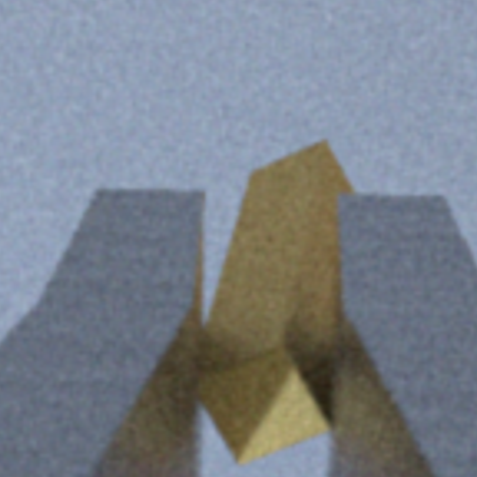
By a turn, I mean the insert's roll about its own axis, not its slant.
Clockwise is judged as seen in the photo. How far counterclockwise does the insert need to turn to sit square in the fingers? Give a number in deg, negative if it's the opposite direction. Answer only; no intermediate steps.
-29

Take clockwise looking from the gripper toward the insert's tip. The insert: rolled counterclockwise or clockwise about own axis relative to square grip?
Counterclockwise

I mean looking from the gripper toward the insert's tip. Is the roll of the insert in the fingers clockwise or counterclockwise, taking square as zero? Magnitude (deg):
Counterclockwise, 29 degrees
